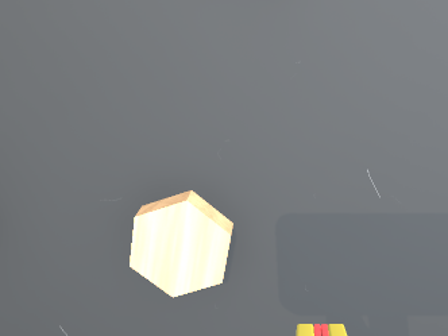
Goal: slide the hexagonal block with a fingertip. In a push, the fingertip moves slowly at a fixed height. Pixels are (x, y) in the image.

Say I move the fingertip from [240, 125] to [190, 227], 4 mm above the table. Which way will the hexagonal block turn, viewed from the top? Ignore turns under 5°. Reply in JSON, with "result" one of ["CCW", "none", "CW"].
{"result": "none"}
